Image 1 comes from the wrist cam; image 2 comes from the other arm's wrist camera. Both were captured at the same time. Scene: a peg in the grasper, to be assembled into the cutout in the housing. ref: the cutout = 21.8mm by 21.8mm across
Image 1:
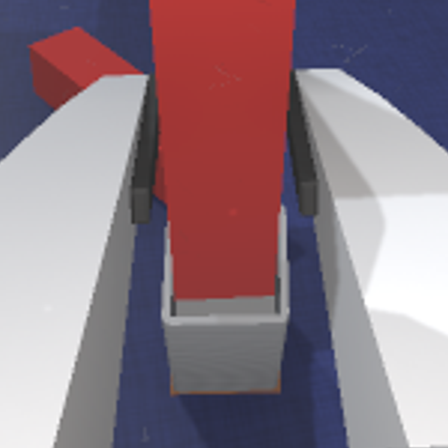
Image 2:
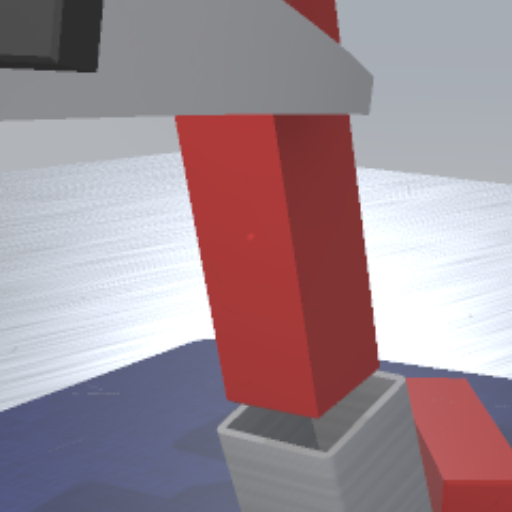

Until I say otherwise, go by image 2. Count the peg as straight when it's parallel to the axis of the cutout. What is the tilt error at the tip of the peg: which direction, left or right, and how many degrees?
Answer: Left, 5°

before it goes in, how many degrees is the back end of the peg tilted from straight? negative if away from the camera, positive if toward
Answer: -5°

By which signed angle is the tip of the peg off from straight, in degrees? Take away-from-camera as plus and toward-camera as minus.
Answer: -5°
